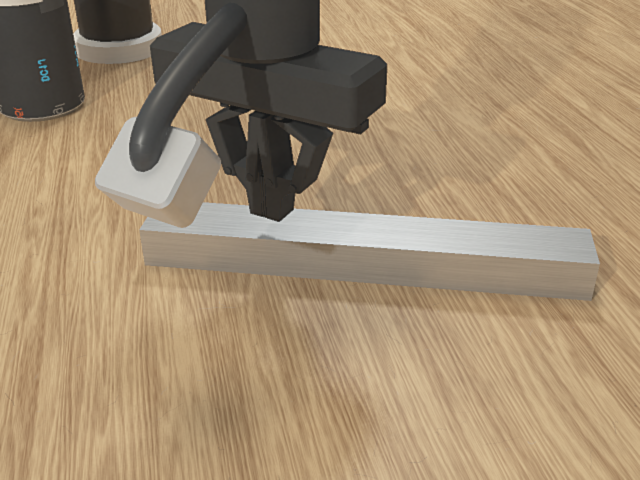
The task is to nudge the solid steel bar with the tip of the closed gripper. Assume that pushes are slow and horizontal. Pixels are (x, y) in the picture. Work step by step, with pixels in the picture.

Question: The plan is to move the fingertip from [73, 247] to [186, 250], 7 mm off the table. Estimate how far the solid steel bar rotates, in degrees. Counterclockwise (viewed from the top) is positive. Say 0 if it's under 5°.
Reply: Center of mass: [363, 247]
The line of the push goes through the center of mass.
That leaves almost no lever to turn it.
Answer: 0
